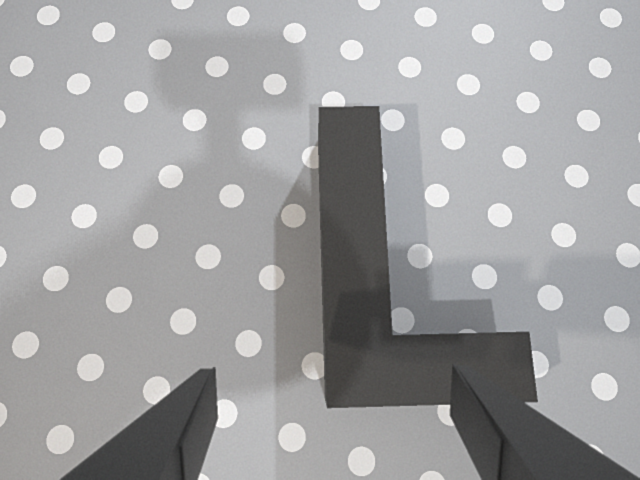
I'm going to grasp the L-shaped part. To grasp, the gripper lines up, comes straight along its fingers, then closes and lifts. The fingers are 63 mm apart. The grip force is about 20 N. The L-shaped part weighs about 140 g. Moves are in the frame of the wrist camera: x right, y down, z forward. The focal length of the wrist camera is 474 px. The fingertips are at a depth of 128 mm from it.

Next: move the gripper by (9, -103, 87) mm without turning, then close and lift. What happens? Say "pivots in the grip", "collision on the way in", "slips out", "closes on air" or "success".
success

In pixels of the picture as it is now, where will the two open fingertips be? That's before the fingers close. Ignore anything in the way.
(278, 102) and (417, 102)
